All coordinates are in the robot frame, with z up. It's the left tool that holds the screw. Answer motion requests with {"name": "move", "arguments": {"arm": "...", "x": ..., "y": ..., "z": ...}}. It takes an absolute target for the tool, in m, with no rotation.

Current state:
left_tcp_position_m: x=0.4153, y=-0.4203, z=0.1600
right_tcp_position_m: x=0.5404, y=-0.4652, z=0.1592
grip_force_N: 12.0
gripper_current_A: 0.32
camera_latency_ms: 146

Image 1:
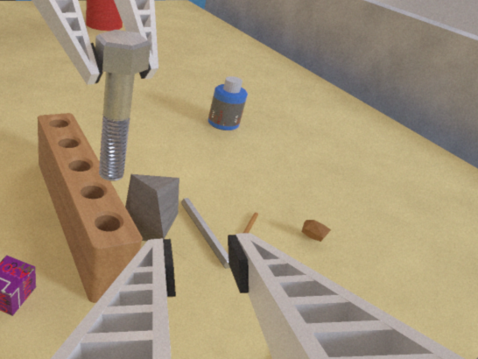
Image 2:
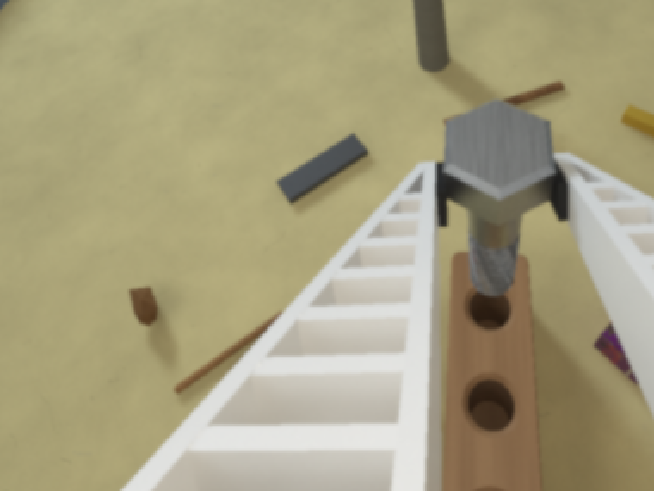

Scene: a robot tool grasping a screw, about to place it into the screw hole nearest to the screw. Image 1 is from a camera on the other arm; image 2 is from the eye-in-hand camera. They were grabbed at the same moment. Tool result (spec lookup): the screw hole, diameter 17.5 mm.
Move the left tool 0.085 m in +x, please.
{"name": "move", "arguments": {"arm": "left", "x": 0.5003, "y": -0.4203, "z": 0.1600}}
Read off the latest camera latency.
146 ms
